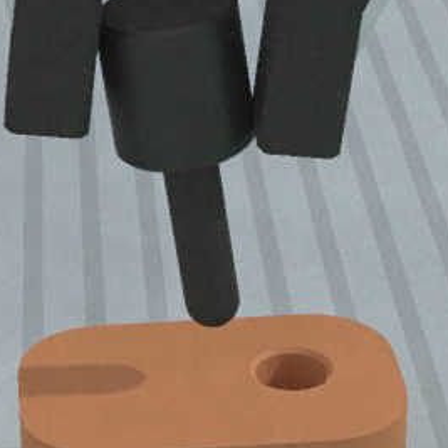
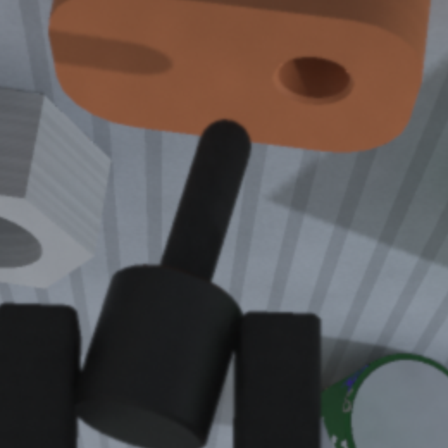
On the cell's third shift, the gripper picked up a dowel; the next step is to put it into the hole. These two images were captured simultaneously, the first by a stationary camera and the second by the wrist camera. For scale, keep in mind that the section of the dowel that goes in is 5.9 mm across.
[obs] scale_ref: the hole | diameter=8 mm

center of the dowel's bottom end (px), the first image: (216, 323)
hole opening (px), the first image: (291, 368)
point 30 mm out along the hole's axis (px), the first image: (295, 117)
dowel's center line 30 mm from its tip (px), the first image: (174, 66)
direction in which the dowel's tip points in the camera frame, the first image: [0.14, 0.89, 0.42]
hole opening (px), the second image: (313, 81)
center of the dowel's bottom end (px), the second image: (231, 124)
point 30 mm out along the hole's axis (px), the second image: (279, 332)
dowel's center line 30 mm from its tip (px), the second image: (155, 369)
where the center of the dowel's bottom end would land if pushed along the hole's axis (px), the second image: (239, 74)
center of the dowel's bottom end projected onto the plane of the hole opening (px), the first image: (216, 374)

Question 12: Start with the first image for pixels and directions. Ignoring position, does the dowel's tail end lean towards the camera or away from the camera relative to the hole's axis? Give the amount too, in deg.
0°

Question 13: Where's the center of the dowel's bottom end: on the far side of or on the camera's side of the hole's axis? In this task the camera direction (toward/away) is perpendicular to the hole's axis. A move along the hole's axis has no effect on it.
camera's side

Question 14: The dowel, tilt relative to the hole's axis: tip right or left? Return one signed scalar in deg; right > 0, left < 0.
8

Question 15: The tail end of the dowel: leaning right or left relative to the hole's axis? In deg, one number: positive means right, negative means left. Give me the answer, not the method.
-8

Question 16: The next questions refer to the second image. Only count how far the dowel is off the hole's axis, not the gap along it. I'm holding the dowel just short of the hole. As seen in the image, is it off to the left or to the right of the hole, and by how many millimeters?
To the left, 8 mm
